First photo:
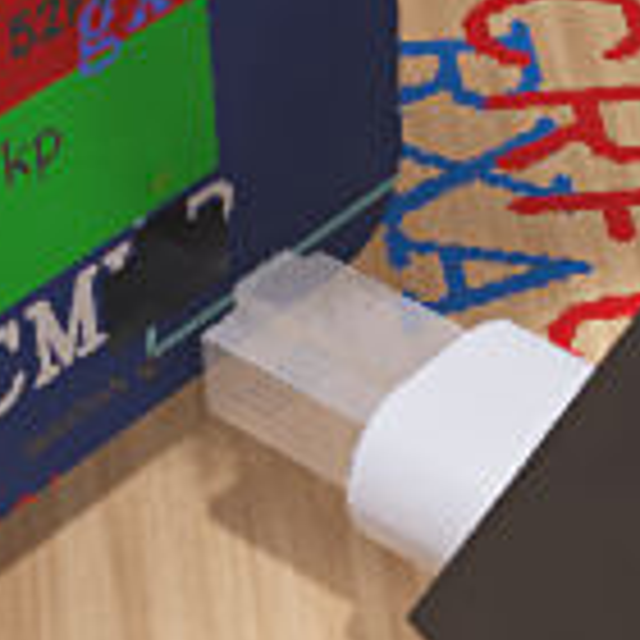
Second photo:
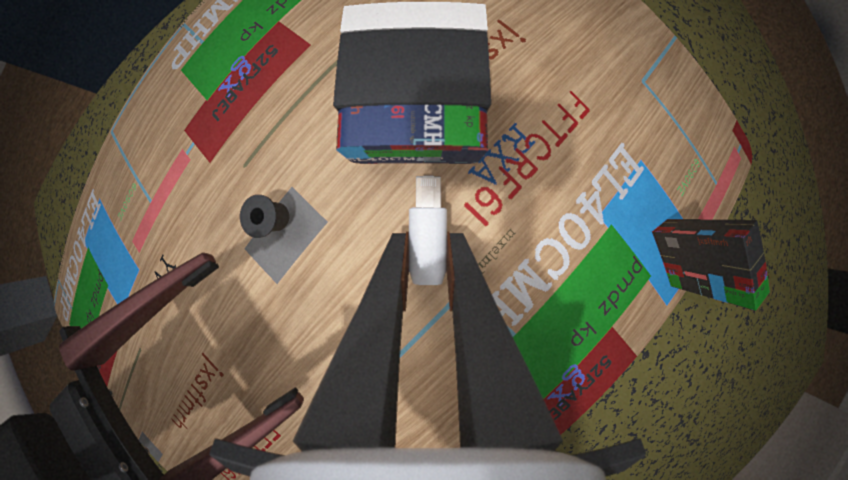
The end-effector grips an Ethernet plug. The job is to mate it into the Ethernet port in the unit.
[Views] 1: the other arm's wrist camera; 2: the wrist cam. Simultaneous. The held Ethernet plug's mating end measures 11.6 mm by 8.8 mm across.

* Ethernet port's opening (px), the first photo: [166, 276]
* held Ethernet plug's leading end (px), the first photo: [261, 328]
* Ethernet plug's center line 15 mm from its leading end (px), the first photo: [432, 423]
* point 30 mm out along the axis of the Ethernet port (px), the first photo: [507, 465]
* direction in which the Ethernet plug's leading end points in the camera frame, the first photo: [-0.81, -0.44, 0.38]
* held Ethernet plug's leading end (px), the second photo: [428, 177]
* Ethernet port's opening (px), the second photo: [428, 159]
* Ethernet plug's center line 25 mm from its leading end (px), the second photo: [427, 229]
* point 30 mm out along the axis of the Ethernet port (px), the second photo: [428, 221]
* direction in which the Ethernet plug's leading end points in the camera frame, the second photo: [0.01, -1.00, -0.06]
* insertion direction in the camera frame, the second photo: [0.01, -1.00, -0.06]
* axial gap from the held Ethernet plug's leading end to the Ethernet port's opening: 9 mm
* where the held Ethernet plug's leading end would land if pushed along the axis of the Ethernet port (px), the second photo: [428, 159]
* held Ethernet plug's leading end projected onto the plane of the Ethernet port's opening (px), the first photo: [165, 275]
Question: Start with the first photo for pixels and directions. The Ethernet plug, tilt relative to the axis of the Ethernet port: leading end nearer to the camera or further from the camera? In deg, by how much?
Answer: 0°
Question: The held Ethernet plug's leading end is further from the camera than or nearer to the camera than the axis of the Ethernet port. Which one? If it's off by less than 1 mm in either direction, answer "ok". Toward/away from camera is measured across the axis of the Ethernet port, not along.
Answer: ok
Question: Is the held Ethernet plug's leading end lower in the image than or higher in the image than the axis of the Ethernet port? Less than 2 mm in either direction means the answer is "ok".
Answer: ok
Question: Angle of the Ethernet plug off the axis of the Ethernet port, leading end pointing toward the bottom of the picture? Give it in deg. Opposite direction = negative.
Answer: 0
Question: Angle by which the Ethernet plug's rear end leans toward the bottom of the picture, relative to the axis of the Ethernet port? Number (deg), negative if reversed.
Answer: 0
